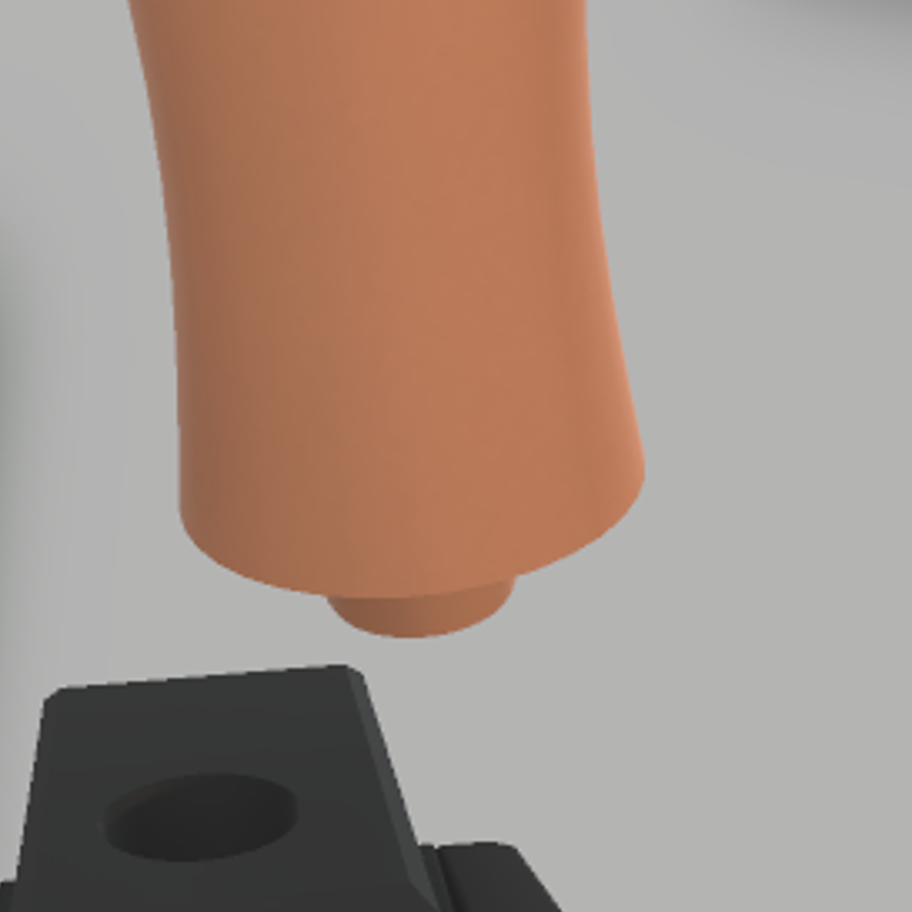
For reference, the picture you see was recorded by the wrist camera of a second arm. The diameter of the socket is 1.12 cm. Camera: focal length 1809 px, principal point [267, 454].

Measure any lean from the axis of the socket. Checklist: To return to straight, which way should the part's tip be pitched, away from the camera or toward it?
The tip should be pitched 13° toward the camera.

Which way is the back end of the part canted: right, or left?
It's canted left.

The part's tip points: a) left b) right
b

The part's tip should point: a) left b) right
a

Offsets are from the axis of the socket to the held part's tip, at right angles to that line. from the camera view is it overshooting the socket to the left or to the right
to the right
